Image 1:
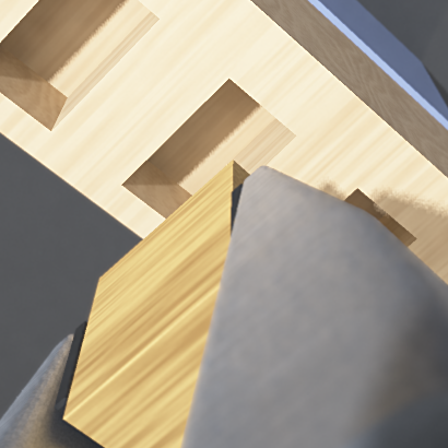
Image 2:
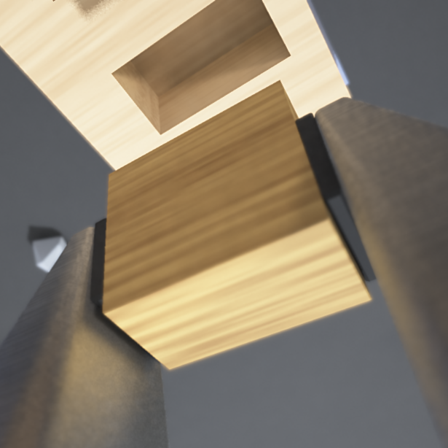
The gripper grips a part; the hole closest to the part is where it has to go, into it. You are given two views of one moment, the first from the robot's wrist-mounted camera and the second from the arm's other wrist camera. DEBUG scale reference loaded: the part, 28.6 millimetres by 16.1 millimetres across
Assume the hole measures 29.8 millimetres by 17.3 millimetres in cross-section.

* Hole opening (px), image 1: [208, 160]
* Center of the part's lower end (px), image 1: [203, 251]
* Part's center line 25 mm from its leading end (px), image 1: [195, 370]
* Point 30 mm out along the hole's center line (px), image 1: [202, 254]
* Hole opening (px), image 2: [199, 64]
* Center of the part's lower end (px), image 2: [213, 166]
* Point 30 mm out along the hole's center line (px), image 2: [216, 160]
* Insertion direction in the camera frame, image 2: [0.00, -0.75, 0.66]
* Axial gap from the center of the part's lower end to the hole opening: 30.5 mm
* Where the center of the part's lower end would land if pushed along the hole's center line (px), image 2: [197, 69]
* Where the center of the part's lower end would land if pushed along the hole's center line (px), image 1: [210, 155]
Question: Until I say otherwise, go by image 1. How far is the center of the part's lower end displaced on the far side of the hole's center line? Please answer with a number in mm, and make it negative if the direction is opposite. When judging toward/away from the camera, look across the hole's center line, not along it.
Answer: -1.0
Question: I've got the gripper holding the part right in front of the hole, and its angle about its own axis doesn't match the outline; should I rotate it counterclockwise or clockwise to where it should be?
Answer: Rotate it 2° counterclockwise.
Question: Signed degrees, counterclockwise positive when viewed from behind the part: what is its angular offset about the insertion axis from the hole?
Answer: -2
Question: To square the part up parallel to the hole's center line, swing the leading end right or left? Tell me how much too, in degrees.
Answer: 0°
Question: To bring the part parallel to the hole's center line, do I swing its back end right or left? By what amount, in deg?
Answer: 0°
